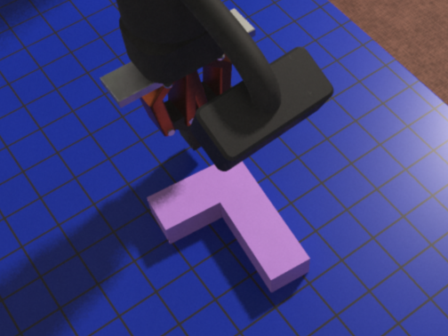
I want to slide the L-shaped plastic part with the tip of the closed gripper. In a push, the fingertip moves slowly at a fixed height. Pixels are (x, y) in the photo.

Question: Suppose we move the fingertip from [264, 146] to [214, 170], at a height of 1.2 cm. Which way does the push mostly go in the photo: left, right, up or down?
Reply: left

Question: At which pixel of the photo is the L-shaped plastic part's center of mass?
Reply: [232, 216]

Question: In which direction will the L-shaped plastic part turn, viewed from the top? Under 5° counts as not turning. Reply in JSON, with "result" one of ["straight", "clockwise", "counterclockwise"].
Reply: {"result": "counterclockwise"}
